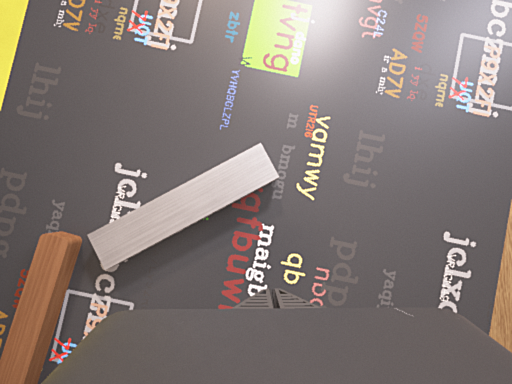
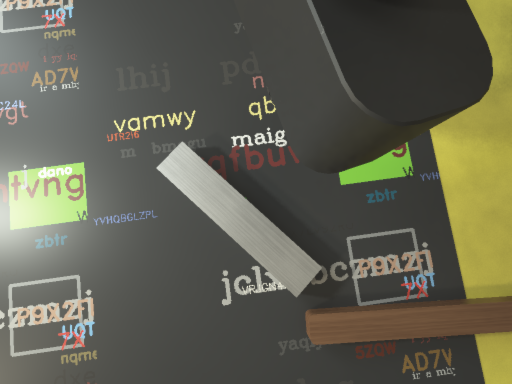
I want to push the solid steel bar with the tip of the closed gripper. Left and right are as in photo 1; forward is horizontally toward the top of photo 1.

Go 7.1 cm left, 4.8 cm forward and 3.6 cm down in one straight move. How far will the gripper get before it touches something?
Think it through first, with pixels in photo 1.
Path of the gripper's tip: [271, 292] to [166, 206]
Height above the table: 7.1 cm to 3.5 cm
Nothing is in the way.
Answer: All the way
